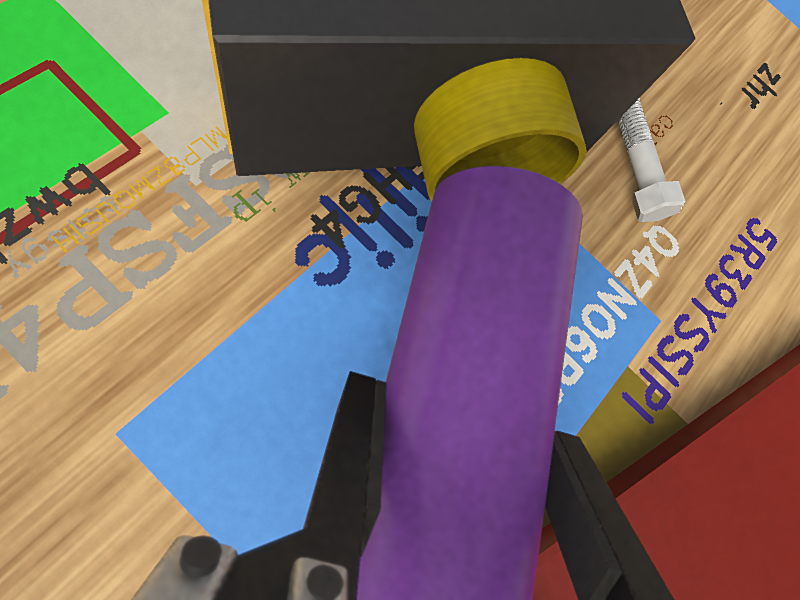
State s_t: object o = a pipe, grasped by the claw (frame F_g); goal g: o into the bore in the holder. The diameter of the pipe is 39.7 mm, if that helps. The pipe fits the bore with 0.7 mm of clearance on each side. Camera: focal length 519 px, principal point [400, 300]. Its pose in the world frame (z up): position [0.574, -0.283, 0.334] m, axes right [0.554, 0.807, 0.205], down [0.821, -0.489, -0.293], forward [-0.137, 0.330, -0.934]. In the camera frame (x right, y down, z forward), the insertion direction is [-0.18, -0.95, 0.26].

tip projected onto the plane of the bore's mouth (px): [493, 170]
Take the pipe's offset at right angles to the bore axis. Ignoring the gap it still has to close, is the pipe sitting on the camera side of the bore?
Yes
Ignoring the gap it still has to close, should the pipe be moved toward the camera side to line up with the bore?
No
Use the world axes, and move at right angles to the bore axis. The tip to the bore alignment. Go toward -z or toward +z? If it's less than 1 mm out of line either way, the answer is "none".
-z
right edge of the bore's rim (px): [579, 154]
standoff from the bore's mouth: 13 mm
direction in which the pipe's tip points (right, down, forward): [0.24, -0.90, 0.35]
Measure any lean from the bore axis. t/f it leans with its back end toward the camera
true
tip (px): [505, 213]
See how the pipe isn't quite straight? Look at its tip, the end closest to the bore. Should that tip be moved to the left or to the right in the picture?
Left
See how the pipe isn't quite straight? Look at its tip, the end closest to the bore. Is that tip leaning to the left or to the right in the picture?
Right
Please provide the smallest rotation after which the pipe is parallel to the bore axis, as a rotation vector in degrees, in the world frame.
[0, 1, 25]
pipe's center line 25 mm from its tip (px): [488, 297]
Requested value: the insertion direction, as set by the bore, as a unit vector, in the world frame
[-0.92, 0.40, 0.00]
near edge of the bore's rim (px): [497, 142]
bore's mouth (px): [505, 176]
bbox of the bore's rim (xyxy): [435, 134, 578, 210]
